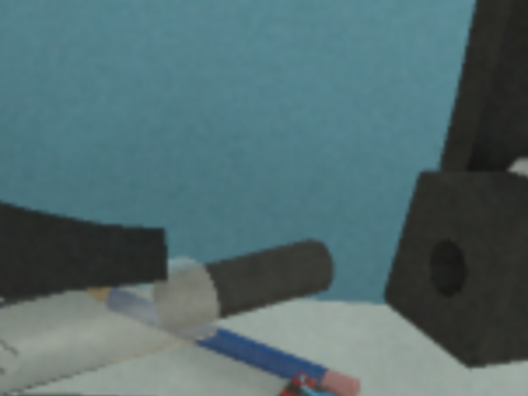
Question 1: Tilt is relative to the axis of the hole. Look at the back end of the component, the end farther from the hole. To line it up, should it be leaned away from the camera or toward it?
Toward it
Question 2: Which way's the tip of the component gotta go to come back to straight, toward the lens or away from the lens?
Away
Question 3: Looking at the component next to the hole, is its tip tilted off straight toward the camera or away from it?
Its tip is tilted off toward the camera.
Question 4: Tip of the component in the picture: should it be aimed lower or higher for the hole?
lower
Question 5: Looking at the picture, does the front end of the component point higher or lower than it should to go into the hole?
higher
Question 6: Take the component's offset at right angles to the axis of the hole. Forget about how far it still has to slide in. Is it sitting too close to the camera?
No
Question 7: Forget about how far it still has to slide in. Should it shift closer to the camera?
Yes
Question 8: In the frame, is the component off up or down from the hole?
up
